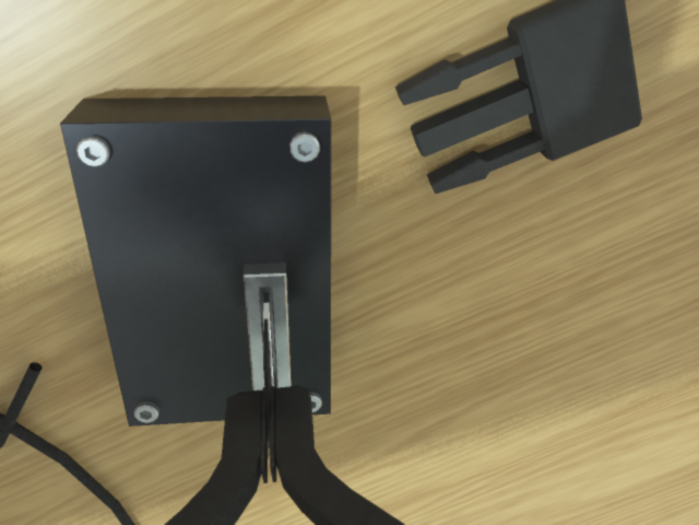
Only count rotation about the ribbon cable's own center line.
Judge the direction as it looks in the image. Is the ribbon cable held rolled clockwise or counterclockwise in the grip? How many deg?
clockwise, 4°
